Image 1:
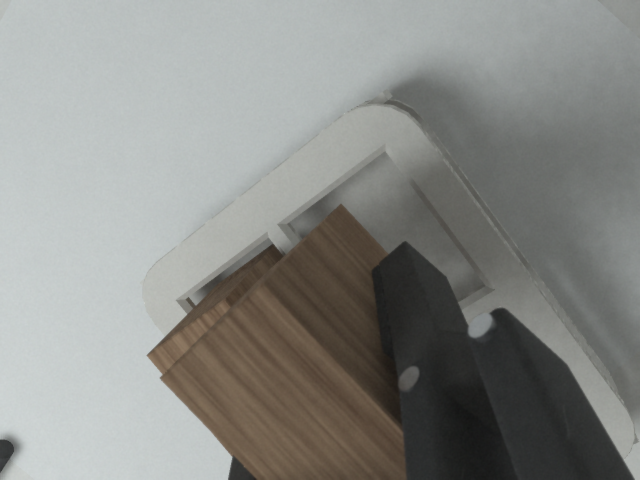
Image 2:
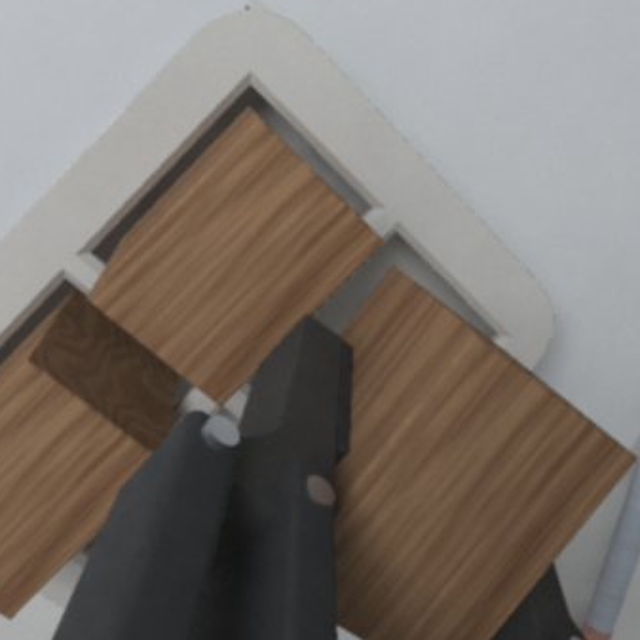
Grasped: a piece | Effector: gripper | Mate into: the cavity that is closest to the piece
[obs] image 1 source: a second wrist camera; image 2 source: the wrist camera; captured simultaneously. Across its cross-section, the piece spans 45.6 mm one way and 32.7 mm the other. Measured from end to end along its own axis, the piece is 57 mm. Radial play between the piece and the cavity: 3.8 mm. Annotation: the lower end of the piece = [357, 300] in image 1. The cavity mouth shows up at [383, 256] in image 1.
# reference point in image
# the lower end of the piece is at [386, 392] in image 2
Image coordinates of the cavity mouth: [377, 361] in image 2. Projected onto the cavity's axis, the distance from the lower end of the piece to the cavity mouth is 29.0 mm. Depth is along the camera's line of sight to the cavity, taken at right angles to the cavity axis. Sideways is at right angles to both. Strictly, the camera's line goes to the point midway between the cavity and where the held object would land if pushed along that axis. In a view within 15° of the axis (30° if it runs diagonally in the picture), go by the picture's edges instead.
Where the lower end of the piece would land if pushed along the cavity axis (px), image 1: [370, 265]
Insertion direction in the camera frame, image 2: [-0.19, -0.27, 0.94]
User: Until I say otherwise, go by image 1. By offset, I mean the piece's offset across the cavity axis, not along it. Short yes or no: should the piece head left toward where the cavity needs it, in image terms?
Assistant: No
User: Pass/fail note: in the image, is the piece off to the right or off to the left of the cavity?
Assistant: Off to the left
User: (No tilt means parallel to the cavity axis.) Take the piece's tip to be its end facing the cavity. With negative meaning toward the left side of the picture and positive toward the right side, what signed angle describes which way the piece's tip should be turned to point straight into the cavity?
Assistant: -4°
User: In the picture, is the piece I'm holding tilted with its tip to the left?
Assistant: No
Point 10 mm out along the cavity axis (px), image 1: [380, 267]
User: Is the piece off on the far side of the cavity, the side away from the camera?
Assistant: Yes
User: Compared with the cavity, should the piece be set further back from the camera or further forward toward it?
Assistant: Further forward
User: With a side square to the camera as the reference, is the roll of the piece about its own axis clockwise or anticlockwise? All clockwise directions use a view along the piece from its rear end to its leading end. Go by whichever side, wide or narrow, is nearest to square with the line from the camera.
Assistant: Clockwise
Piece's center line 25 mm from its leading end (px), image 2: [412, 437]
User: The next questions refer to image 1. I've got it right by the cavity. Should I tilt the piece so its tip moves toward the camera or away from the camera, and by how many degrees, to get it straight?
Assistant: Tip away from the camera, 2°
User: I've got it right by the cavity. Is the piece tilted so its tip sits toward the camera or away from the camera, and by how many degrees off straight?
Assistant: Tip toward the camera, 2°
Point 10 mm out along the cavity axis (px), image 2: [385, 375]
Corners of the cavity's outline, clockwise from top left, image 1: [285, 225], [384, 152], [486, 288], [383, 350]
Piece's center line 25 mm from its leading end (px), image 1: [334, 342]
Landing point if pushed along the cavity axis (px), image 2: [362, 348]
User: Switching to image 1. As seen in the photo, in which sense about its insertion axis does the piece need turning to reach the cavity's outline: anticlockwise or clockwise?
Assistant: clockwise
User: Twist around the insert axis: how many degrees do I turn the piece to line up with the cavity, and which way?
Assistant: 7°, clockwise
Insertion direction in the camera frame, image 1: [0.20, -0.29, 0.93]
